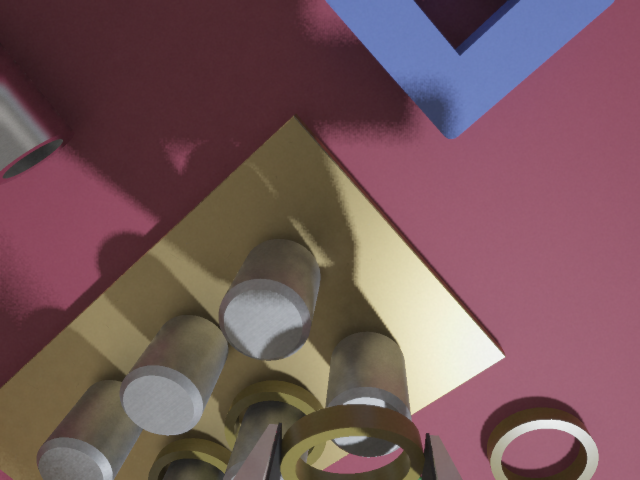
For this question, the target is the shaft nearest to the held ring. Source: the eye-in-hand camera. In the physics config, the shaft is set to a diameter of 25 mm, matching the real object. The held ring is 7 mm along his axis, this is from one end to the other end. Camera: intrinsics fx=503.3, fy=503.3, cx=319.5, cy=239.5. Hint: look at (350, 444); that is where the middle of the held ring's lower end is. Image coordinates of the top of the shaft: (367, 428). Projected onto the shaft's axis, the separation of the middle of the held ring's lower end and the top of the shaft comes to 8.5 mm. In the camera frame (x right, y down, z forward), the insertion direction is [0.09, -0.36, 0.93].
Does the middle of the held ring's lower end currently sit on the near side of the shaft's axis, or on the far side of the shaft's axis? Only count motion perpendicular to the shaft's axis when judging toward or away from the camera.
near side

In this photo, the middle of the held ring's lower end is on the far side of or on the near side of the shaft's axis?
near side

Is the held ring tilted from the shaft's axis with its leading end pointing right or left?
left

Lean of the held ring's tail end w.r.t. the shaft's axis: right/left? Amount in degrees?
right, 6 degrees

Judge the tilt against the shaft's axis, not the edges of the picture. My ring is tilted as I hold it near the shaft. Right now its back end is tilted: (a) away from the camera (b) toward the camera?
a

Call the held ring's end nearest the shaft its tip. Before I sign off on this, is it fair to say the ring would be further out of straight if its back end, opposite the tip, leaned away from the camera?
Yes

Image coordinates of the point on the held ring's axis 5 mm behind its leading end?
(352, 462)

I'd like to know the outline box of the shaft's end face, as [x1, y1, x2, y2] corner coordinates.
[330, 397, 405, 457]

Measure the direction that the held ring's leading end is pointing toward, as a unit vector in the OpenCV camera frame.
[-0.03, -0.60, 0.80]

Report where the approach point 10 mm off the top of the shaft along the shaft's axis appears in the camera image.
(367, 455)

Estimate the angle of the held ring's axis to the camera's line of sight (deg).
59 degrees

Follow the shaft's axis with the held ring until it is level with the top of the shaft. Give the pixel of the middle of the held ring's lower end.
(351, 422)
